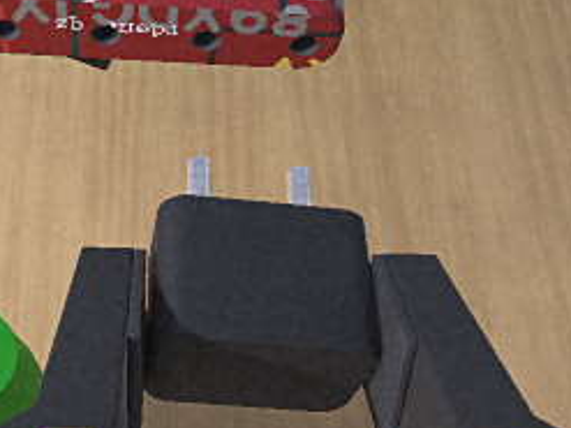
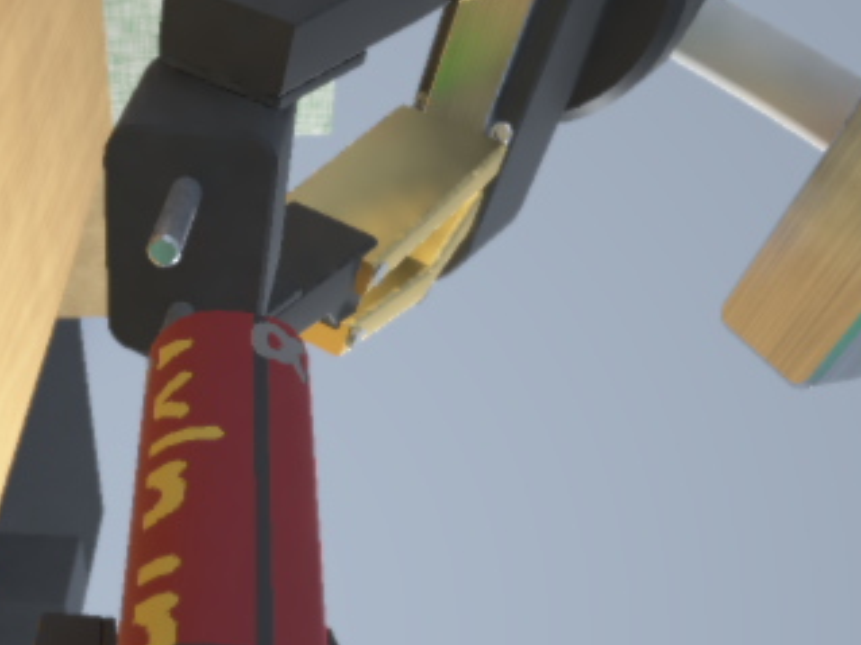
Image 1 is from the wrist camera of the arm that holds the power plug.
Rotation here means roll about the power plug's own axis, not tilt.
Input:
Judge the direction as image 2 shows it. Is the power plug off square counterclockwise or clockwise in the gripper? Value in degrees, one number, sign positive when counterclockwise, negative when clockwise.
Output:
7

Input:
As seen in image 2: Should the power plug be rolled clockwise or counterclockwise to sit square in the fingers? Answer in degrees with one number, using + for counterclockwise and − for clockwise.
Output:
-7

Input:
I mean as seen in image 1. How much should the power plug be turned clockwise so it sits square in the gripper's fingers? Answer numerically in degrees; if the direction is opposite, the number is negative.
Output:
-7
